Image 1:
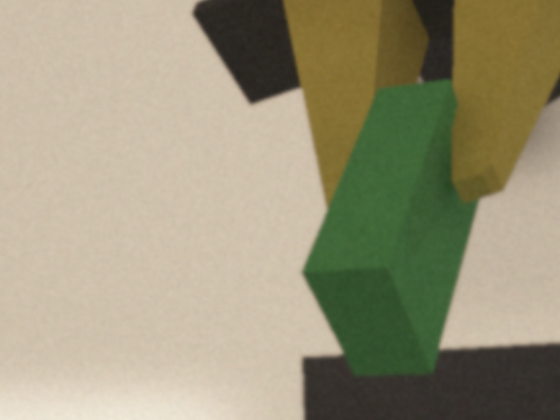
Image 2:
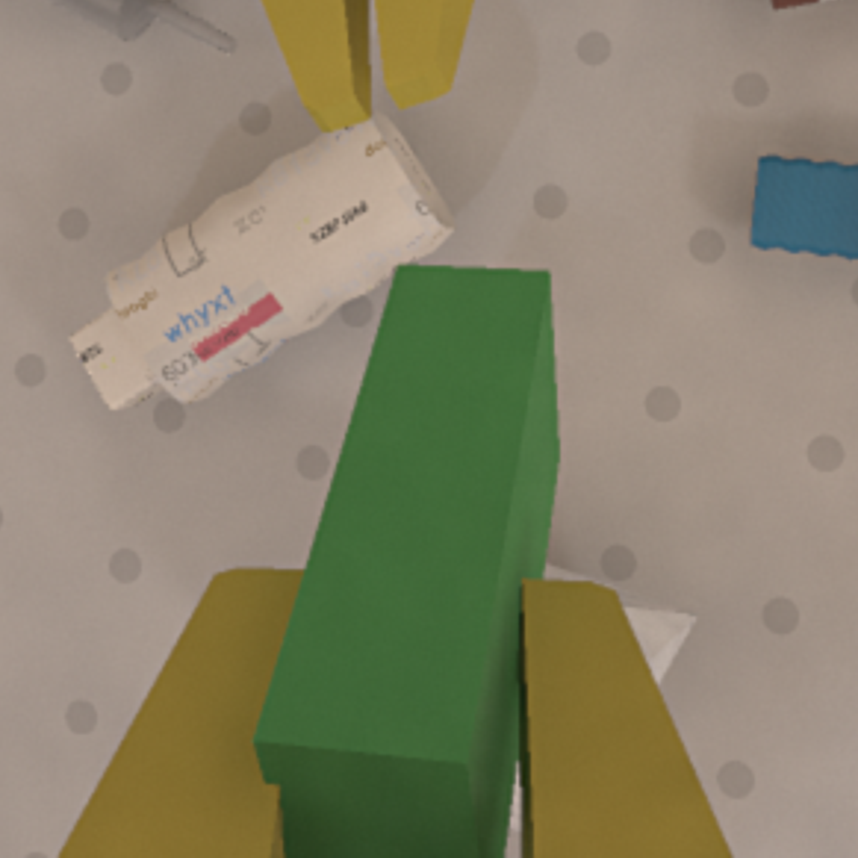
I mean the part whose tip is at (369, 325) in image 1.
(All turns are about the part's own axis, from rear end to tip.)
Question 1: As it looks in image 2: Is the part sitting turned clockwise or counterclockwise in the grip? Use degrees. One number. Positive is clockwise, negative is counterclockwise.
-7.3
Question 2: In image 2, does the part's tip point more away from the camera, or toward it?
away
